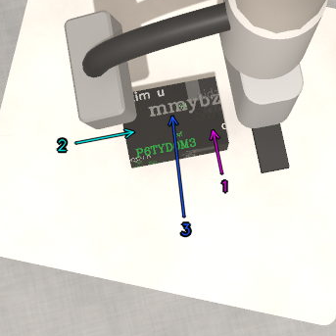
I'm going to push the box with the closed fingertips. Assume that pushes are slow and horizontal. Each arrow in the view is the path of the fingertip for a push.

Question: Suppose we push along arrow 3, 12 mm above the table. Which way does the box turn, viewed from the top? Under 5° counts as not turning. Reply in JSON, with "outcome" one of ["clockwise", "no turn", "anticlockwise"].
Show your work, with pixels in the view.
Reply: The push goes from (184, 216) to (172, 116).
In the view, it goes mostly up.
The center of mass is at (172, 122).
The push's line passes through the center of mass.
Pushing up, through the center of mass, slides it with almost no turn.
Answer: {"outcome": "no turn"}
